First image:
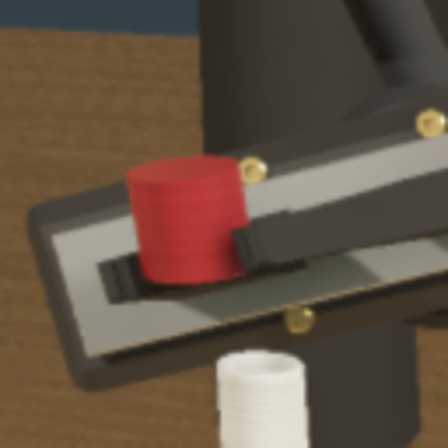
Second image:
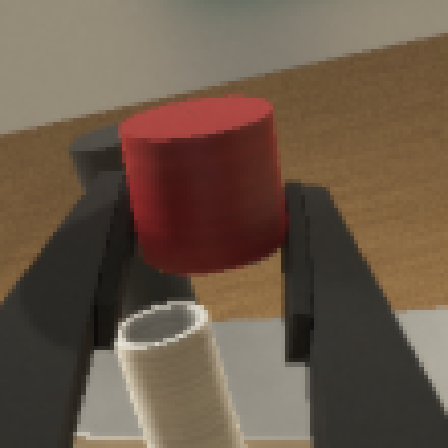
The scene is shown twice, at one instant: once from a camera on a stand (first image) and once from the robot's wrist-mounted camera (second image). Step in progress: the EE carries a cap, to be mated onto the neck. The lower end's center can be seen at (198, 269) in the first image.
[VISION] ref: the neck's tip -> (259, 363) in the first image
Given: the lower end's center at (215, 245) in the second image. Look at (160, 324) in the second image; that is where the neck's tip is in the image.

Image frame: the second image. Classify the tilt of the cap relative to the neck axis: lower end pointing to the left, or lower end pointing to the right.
Left

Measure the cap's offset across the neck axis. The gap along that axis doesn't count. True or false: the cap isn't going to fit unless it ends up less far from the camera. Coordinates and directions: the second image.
False

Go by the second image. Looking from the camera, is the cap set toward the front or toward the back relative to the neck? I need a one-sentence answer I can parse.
It is set toward the front.

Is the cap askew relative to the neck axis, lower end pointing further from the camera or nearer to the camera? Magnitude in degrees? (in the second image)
1° further

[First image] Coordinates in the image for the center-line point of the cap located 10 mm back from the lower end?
(188, 206)

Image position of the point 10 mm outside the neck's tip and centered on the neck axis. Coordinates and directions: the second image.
(139, 255)

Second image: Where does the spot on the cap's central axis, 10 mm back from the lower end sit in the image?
(203, 165)

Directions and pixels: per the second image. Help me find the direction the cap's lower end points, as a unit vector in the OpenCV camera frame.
[0.14, 0.96, 0.25]

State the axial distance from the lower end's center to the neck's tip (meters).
0.012

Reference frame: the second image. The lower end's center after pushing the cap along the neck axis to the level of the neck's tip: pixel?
(238, 332)

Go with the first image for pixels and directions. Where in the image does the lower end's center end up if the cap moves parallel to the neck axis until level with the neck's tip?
(202, 345)

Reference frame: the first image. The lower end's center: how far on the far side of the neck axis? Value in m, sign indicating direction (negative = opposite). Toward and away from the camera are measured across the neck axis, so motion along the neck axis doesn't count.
0.009

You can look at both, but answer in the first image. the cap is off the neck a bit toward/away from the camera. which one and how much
away, 9 mm
